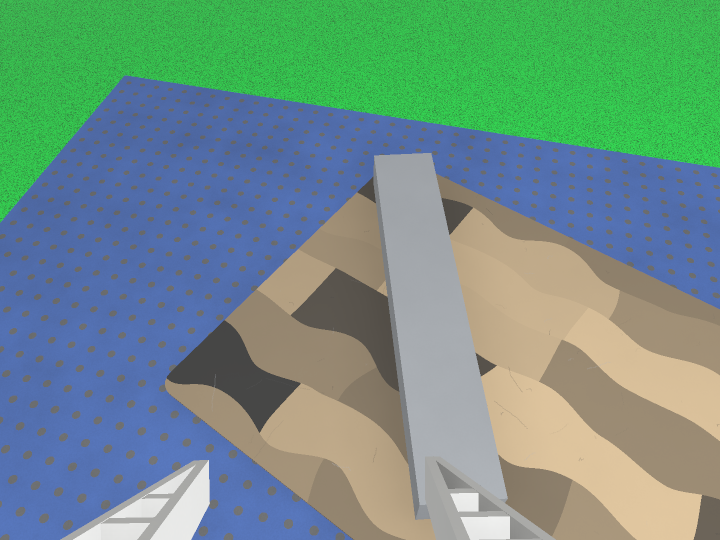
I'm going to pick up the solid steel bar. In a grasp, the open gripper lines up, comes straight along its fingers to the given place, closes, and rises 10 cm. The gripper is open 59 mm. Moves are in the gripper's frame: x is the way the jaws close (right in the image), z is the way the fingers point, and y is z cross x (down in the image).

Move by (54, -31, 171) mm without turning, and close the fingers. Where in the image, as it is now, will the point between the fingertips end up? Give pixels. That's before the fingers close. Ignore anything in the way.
(429, 303)

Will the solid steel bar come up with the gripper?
No

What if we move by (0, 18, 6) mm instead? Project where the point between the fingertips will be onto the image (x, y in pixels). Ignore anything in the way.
(319, 533)

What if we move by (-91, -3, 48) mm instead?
(66, 421)

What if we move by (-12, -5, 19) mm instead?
(281, 437)

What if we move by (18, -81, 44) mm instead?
(373, 196)
